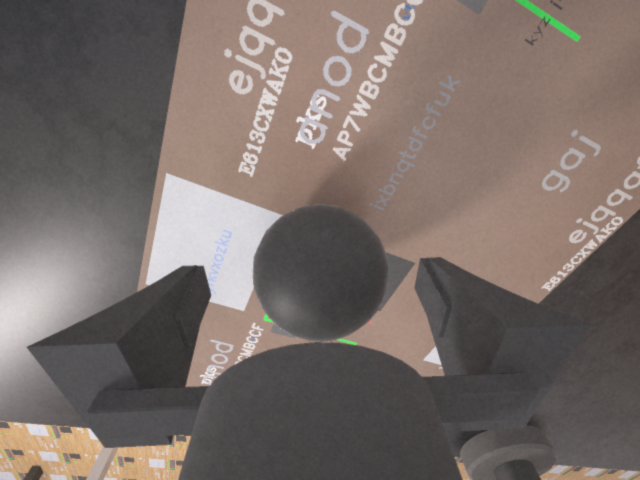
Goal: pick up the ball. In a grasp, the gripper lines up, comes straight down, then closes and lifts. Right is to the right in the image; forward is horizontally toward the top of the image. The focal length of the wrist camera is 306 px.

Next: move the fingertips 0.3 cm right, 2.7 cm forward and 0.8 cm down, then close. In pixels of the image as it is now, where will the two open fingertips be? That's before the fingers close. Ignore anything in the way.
(208, 213) and (429, 207)

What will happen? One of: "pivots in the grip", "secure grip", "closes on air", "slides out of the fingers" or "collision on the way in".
closes on air

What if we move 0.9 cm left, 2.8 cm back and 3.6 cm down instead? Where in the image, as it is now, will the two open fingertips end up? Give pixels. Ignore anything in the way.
(218, 278) and (372, 273)

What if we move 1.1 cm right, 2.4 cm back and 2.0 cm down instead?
(249, 291) and (417, 285)

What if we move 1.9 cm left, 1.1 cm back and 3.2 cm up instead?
(131, 368) and (384, 357)

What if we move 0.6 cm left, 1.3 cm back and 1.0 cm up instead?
(191, 321) and (403, 313)

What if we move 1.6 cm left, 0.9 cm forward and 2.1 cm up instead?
(139, 300) and (393, 291)

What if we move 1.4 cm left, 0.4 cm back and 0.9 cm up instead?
(167, 302) and (385, 294)

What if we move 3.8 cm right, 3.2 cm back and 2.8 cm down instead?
(302, 292) and (458, 286)

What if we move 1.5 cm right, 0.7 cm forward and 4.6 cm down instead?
(258, 214) and (421, 209)
